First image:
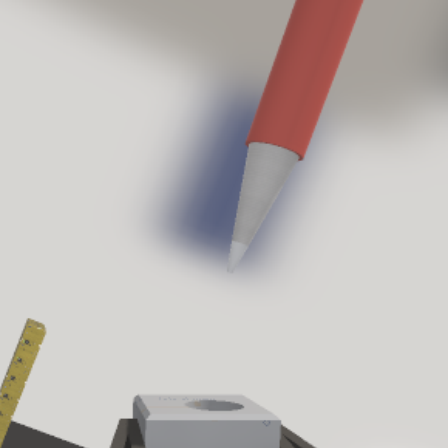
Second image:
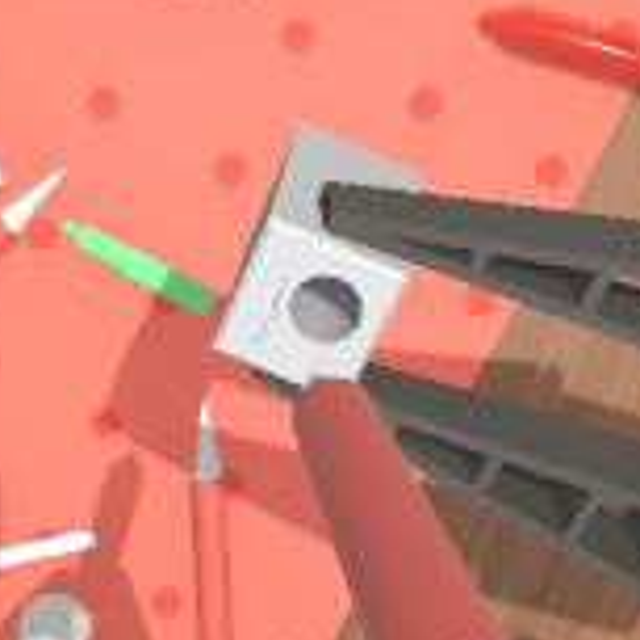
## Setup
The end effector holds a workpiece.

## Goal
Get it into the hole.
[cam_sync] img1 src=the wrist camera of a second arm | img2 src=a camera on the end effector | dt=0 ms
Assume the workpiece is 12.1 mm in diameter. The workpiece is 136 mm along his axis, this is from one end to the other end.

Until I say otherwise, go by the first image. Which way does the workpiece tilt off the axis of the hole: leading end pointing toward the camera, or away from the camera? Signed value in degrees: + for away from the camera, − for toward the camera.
1
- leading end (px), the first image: (229, 272)
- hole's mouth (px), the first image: (213, 405)
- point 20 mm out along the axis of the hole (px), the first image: (217, 314)
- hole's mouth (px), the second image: (325, 309)
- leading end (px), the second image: (314, 375)
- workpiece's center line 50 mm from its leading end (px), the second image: (355, 467)
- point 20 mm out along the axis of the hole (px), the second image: (314, 361)
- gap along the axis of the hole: 28.9 mm
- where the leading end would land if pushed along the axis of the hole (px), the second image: (331, 299)
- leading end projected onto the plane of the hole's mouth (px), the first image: (223, 405)
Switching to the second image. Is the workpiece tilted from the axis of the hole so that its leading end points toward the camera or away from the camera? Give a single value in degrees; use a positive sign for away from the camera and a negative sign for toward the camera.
16
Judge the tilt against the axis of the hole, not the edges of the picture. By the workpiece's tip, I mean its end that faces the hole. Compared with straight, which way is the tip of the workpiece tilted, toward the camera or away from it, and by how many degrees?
Away from the camera, 16°
